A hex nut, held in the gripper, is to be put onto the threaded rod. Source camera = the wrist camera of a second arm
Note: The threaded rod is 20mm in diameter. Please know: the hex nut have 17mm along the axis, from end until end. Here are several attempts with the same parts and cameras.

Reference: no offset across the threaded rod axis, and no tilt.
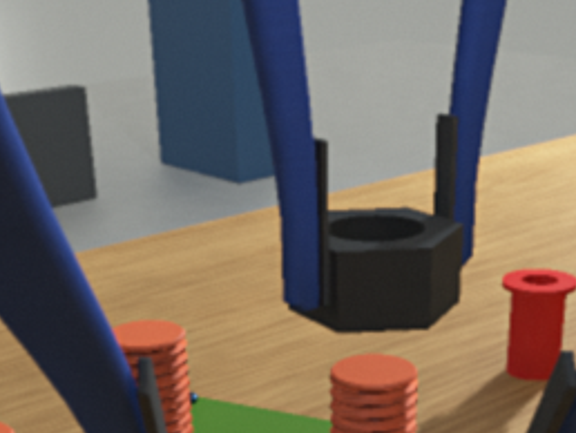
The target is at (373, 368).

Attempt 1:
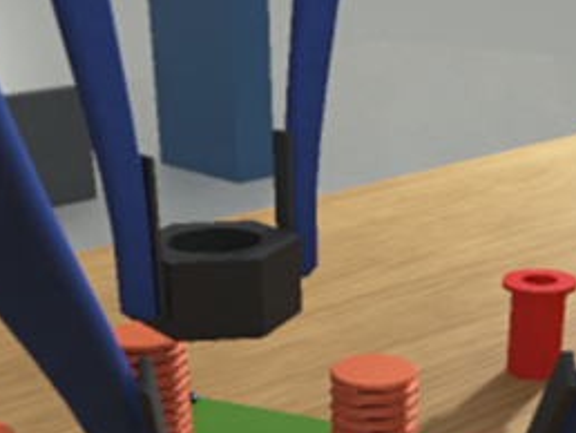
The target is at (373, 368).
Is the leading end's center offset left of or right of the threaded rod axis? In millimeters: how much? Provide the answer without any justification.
Left, 33.7 mm
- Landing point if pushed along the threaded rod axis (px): (221, 362)
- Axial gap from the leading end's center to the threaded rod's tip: 10.8 mm

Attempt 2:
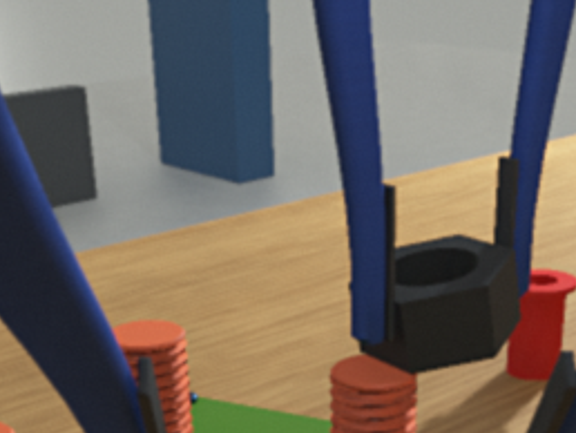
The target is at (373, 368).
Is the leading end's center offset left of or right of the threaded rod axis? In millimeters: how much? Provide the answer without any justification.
Right, 14.6 mm
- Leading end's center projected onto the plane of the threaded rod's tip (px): (439, 350)
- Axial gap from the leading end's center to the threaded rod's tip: 3.2 mm
